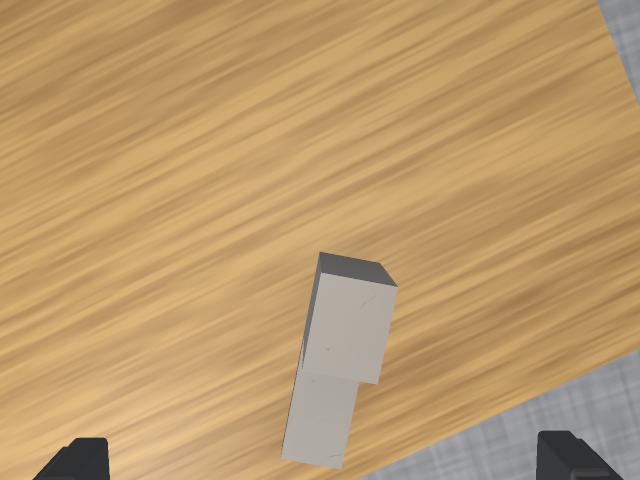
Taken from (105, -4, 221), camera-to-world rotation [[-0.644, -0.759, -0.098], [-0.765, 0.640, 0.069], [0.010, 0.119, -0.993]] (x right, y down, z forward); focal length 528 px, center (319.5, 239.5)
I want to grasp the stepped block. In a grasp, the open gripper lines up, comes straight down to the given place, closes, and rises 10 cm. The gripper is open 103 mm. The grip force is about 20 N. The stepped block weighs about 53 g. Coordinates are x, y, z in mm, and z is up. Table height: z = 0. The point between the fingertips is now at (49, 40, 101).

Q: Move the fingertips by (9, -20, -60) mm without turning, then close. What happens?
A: It's held firmly, and lifts cleanly.

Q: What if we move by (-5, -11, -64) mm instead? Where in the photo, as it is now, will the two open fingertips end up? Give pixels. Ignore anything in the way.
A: (211, 366) and (495, 362)

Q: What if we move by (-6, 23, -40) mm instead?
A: (117, 461) and (437, 456)

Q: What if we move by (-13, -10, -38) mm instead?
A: (210, 418) and (537, 413)

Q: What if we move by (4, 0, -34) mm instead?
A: (143, 402) and (480, 397)

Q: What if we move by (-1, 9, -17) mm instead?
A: (112, 461) and (487, 456)

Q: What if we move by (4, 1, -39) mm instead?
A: (147, 399) and (475, 394)
